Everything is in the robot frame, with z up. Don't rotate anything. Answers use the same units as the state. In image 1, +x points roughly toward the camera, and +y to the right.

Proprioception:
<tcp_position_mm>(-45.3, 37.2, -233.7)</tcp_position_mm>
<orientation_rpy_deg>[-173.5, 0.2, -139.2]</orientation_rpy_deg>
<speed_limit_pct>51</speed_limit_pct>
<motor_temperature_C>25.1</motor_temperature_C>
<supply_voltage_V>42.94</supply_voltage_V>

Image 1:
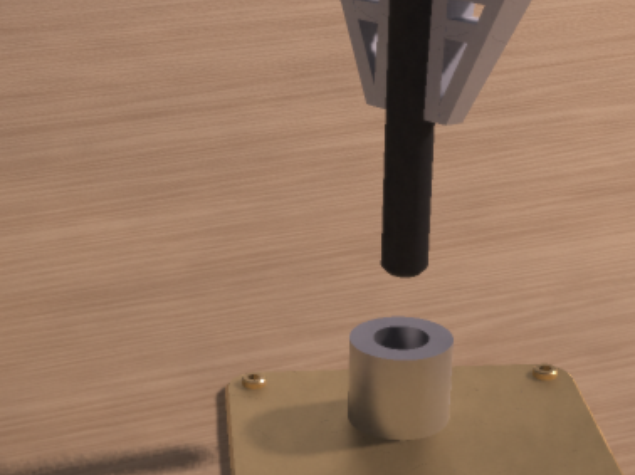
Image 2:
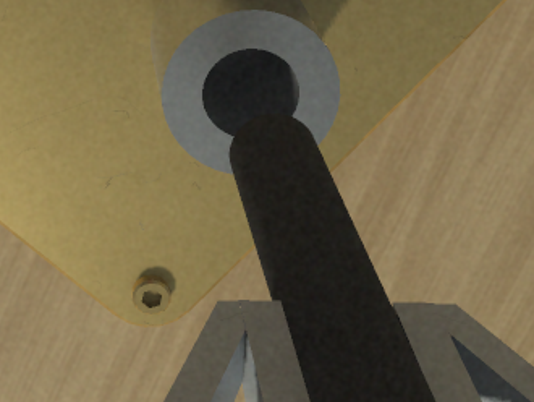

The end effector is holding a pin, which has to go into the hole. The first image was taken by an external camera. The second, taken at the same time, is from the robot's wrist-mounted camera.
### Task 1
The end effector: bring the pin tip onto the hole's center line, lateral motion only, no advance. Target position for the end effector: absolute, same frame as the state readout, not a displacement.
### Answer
(-45.3, 37.2, -233.7)

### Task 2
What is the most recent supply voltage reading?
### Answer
42.94 V
